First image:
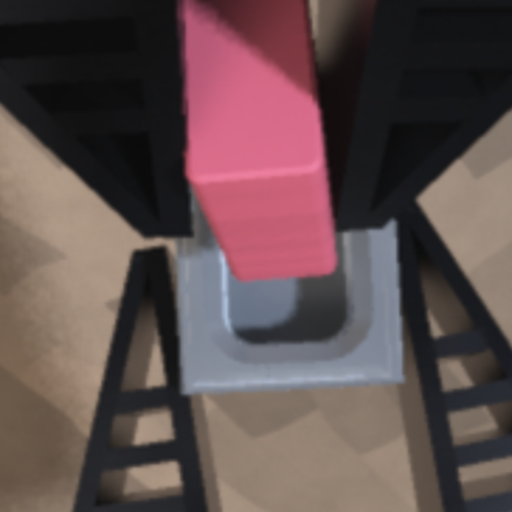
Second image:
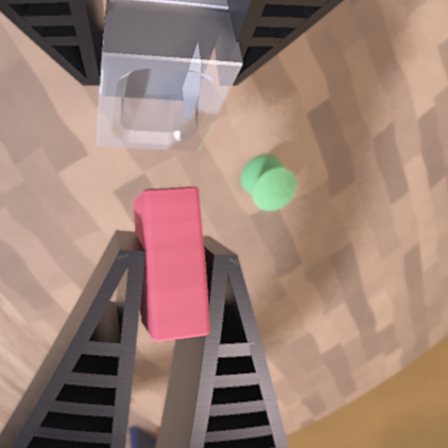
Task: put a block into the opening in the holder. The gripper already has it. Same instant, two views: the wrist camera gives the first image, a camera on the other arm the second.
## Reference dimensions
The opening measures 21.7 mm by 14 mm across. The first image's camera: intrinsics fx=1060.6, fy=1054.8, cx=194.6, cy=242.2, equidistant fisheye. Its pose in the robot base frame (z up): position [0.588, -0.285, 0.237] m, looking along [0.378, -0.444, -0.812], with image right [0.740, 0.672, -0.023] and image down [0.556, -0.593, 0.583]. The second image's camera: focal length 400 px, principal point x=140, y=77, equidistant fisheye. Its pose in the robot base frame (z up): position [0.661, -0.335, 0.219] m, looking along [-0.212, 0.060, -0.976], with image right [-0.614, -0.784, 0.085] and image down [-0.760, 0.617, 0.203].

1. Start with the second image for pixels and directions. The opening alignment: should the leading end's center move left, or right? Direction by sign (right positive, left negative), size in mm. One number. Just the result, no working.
+0.1
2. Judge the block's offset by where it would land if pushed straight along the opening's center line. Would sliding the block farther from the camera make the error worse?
Yes
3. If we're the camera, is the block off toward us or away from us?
away from us
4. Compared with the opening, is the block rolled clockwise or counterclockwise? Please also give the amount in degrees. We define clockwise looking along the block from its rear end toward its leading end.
Counterclockwise, 1°
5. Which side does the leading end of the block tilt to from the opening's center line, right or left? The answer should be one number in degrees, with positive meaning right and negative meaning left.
-2
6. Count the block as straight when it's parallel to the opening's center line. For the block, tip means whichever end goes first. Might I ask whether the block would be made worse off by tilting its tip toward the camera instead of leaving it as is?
Yes
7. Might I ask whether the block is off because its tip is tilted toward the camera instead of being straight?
Yes
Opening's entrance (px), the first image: x=285, y=243
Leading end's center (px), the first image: x=279, y=190
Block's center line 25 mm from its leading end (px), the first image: x=247, y=65
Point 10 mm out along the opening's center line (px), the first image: x=287, y=235
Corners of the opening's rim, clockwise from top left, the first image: x=215, y=146, x=345, y=139, x=356, y=341, x=224, y=347
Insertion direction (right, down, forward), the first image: [0.07, 0.07, 0.99]
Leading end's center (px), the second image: x=162, y=194
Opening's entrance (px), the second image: x=159, y=112
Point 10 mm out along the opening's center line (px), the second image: x=161, y=158
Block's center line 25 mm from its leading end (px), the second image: x=172, y=328
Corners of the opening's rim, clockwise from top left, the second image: x=129, y=74, x=209, y=80, x=183, y=140, x=119, y=137
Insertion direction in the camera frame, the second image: [-0.01, -0.78, 0.62]
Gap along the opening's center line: 15.5 mm
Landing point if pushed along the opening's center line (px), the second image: x=159, y=122
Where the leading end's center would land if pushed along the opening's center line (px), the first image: x=278, y=208
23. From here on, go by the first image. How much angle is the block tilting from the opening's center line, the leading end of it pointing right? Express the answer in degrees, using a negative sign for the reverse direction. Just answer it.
+5
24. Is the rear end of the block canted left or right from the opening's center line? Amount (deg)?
Left, 5°
